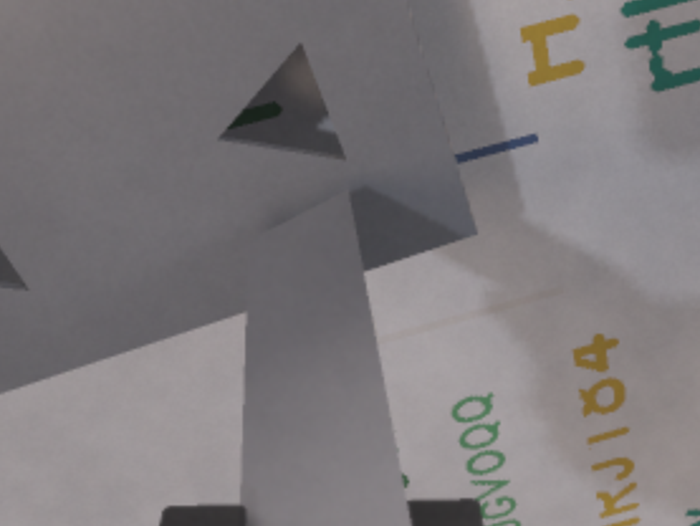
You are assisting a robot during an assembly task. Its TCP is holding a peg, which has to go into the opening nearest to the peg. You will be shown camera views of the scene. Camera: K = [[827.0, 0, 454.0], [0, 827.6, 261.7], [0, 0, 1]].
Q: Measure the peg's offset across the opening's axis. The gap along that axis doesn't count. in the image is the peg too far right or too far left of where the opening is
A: too far right
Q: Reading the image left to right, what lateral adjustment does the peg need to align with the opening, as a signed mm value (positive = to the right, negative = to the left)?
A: -3.6 mm
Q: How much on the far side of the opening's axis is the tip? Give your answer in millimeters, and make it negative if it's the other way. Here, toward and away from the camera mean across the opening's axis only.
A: 22.0
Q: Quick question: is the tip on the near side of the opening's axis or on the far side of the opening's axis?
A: Far side
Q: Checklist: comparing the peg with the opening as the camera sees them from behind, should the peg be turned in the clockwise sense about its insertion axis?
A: No
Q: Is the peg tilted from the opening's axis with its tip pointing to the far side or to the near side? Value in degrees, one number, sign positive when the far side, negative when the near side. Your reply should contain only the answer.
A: -1
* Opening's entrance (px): (288, 115)
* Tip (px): (314, 239)
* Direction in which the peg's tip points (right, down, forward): [-0.19, -0.52, 0.83]
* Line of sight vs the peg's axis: 30°
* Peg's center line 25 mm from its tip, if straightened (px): (319, 315)
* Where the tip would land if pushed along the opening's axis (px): (313, 225)
